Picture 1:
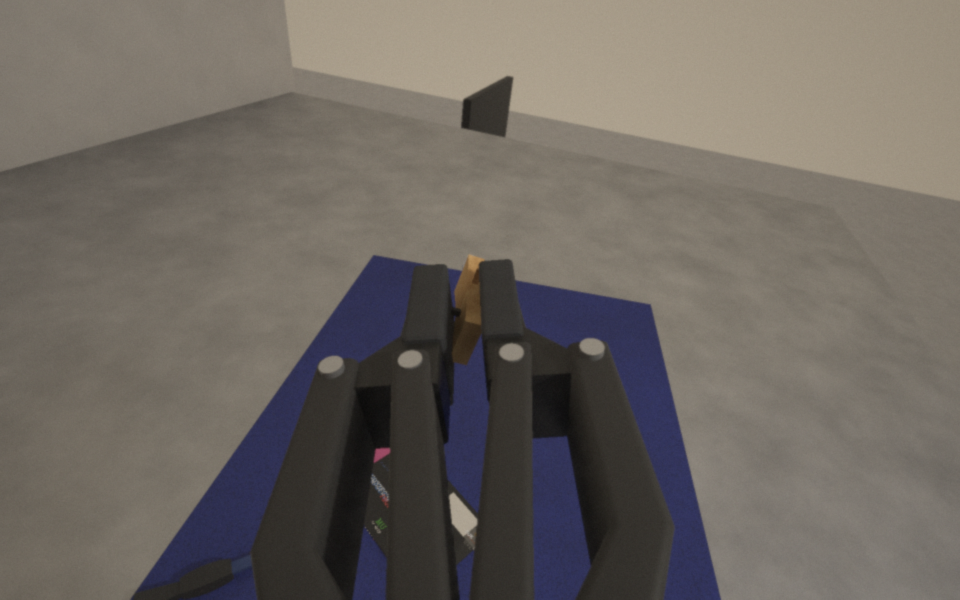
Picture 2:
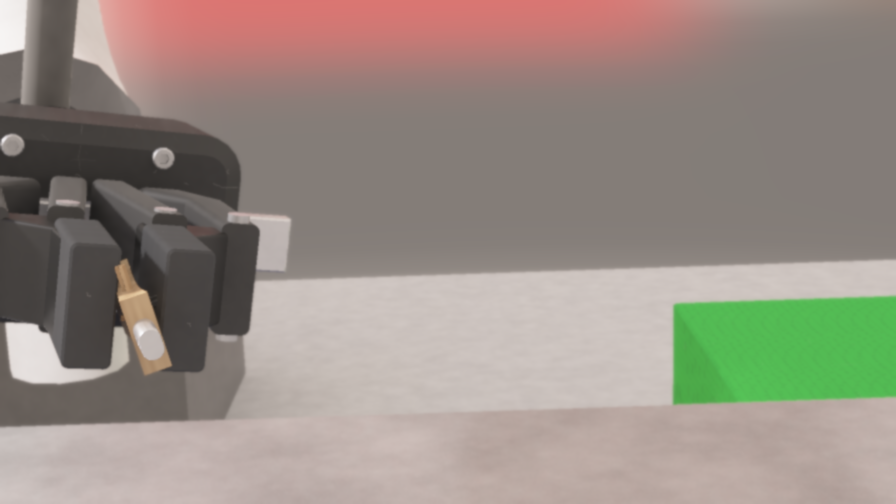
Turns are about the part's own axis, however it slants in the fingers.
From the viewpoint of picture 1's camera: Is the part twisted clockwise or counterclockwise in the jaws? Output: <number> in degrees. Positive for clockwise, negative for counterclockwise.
23.1
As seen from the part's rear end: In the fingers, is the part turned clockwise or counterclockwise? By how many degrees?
Clockwise, 23.1 deg
